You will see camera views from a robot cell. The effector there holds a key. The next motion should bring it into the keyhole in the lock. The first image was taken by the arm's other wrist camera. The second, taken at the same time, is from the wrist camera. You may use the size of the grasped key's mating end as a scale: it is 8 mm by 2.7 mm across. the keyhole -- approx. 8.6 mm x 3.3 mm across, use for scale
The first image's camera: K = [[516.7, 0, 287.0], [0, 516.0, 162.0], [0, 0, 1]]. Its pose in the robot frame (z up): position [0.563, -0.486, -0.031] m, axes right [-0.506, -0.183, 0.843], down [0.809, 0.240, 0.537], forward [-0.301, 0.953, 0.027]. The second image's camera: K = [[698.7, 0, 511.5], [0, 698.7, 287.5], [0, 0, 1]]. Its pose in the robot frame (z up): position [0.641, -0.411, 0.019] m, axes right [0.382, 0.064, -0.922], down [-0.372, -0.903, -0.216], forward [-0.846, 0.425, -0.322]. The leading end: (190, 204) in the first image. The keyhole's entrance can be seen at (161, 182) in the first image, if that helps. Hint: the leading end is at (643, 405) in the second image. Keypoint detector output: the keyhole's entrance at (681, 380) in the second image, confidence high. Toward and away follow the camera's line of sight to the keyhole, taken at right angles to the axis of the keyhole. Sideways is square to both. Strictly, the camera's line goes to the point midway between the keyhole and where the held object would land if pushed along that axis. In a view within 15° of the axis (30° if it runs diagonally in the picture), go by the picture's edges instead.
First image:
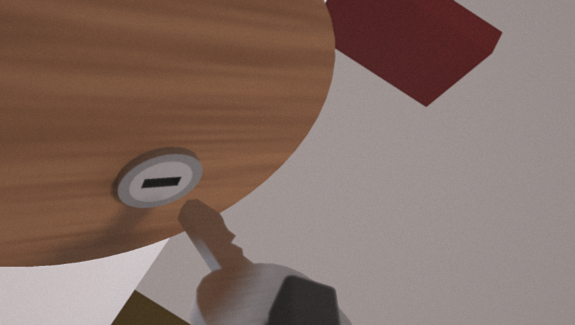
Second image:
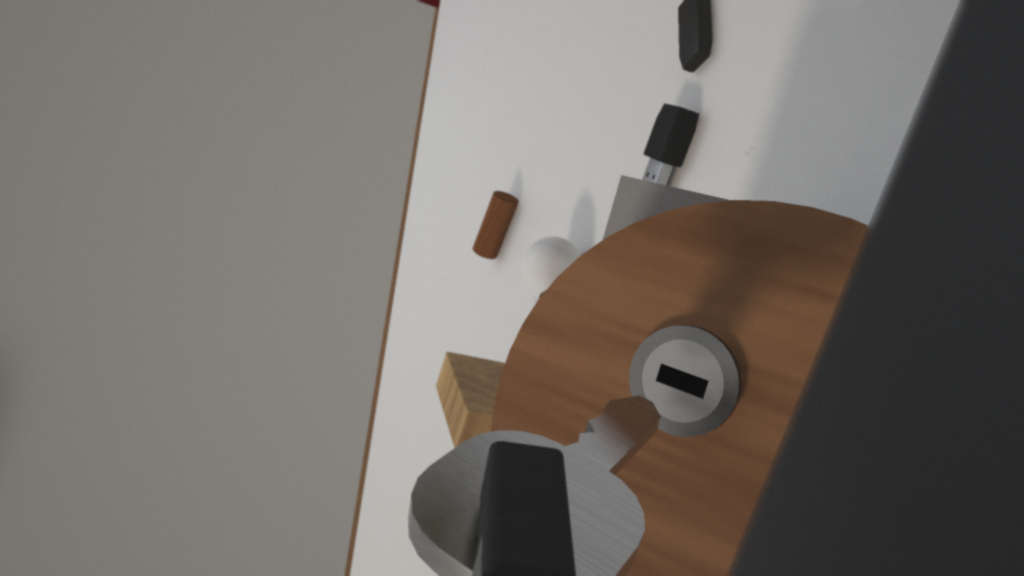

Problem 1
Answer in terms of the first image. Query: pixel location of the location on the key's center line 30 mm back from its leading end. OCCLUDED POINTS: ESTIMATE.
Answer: (263, 307)
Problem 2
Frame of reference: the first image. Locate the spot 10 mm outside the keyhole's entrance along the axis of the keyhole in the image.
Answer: (175, 219)
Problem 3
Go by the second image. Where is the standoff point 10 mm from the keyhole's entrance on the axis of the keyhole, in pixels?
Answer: (663, 386)
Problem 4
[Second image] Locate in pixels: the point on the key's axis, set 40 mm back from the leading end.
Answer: (499, 541)
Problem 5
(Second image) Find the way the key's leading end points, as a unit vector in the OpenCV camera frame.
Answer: [0.56, -0.26, 0.79]
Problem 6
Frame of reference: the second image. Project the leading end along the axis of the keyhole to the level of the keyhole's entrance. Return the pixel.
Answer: (662, 399)
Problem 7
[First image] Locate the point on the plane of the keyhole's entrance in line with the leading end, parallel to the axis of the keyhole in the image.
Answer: (176, 169)
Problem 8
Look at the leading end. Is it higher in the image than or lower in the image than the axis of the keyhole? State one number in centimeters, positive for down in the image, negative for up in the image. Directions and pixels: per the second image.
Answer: 0.2
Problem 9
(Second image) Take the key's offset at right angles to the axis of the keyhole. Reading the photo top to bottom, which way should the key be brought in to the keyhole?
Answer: Toward the top
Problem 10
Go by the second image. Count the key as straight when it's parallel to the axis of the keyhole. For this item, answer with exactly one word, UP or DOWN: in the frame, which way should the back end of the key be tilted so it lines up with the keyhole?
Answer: UP
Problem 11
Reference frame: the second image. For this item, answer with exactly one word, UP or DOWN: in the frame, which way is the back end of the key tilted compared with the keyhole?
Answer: DOWN
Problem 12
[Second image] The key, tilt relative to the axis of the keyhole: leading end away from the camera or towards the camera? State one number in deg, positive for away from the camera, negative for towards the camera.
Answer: -11
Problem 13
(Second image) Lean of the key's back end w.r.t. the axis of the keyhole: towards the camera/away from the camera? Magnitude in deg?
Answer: Away, 11°
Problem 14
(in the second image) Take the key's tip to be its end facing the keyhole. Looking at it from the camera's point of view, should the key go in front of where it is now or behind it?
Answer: front
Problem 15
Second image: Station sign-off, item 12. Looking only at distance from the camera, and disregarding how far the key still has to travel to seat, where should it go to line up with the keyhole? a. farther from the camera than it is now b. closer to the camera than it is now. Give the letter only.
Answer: b
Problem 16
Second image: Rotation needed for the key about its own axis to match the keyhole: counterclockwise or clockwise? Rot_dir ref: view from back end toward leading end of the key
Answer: Counterclockwise
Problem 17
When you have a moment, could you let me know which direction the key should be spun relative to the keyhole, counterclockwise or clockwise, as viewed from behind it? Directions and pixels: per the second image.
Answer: Counterclockwise
